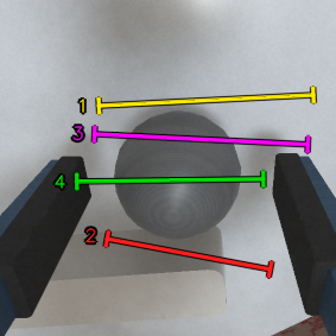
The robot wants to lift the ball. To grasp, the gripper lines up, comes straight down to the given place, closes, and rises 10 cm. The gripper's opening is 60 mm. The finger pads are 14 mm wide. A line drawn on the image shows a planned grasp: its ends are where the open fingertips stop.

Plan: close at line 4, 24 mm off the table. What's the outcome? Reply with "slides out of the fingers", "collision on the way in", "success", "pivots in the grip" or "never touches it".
success
